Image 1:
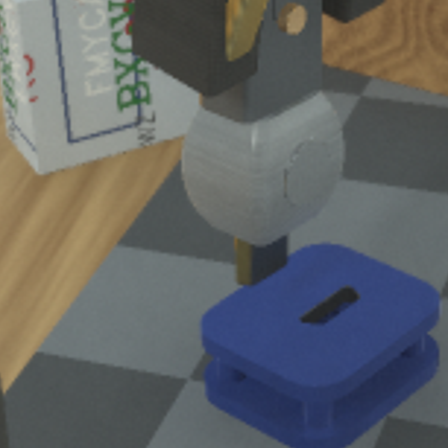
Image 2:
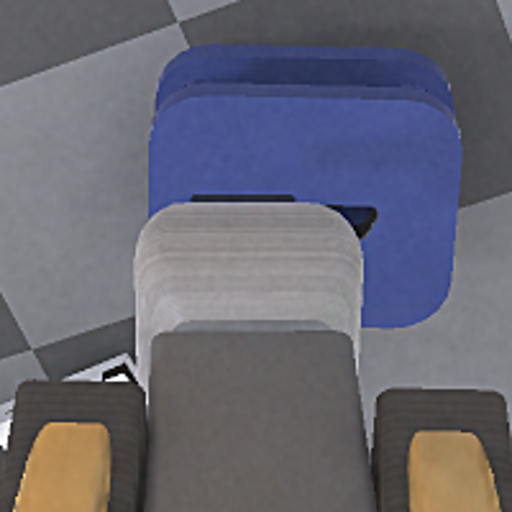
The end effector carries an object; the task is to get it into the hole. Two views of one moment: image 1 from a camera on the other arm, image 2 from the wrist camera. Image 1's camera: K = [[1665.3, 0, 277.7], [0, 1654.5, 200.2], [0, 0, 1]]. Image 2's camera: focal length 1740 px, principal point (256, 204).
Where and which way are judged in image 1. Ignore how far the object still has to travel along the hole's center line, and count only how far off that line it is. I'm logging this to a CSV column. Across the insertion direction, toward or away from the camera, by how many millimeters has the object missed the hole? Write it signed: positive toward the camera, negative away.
2.0
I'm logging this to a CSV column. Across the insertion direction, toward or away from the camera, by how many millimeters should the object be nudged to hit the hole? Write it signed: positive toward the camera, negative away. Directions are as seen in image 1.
-2.0
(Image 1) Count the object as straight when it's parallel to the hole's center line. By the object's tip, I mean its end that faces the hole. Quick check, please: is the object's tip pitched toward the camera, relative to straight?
Yes
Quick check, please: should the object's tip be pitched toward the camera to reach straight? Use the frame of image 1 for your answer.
No
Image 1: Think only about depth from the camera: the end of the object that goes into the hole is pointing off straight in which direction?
Toward the camera
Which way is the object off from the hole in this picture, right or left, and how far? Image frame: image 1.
Left, 11.1 mm
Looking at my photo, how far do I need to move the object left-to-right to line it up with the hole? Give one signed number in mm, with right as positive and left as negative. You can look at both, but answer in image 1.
+11.1 mm
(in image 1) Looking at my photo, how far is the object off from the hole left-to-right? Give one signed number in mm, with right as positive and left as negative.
-11.1 mm
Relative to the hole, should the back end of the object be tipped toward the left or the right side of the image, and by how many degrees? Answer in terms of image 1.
Toward the left side, 2 degrees
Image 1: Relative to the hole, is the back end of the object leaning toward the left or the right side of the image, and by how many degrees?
Toward the right side, 2 degrees
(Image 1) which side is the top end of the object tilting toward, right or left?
right
